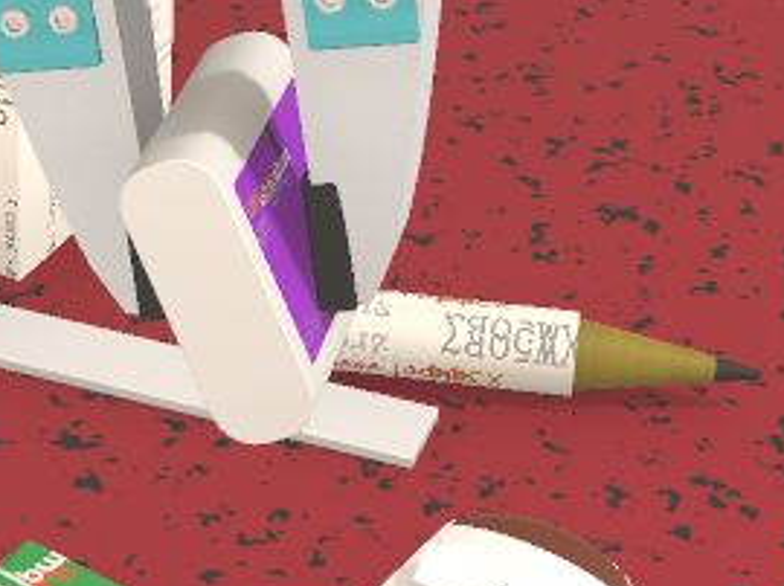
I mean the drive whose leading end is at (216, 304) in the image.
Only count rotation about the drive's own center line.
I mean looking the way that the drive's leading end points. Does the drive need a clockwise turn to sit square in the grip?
no
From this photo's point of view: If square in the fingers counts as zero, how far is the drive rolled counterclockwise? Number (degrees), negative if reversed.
14.8
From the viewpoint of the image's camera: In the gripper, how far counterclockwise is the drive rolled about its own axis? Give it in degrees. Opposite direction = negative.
14.8
